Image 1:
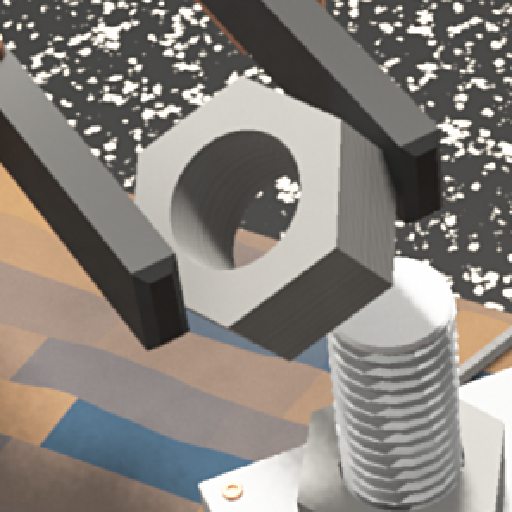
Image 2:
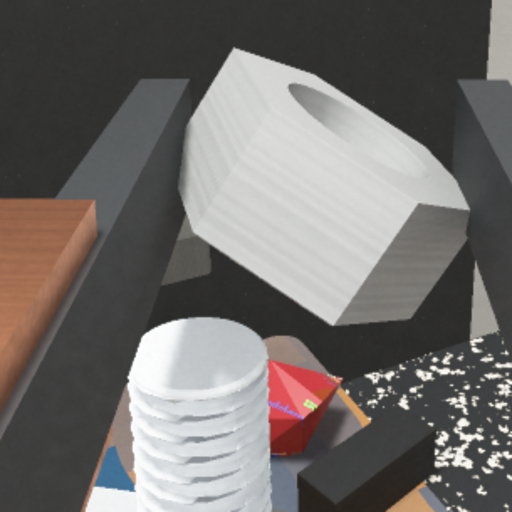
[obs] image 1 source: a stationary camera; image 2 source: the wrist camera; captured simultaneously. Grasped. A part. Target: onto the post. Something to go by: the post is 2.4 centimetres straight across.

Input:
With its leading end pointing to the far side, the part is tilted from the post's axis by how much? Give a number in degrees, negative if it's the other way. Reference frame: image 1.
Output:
20

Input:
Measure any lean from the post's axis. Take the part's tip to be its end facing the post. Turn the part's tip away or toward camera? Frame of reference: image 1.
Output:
toward

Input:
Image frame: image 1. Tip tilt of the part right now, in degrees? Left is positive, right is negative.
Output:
-26°

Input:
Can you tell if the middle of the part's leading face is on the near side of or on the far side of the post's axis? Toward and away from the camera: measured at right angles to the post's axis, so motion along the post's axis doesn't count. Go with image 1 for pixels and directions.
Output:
near side

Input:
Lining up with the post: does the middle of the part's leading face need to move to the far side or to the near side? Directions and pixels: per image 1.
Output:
far side
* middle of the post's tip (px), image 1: (389, 301)
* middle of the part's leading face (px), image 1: (296, 239)
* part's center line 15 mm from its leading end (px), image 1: (251, 210)
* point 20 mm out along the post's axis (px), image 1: (383, 225)
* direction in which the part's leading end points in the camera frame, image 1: [0.36, 0.30, 0.88]
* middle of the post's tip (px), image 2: (197, 351)
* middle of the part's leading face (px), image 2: (286, 239)
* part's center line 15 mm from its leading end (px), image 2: (339, 159)
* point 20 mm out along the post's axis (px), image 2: (192, 241)
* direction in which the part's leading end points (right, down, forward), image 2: [-0.52, 0.82, 0.22]
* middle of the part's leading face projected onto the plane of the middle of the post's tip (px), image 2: (287, 366)
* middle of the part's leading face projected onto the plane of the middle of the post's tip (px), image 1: (306, 324)
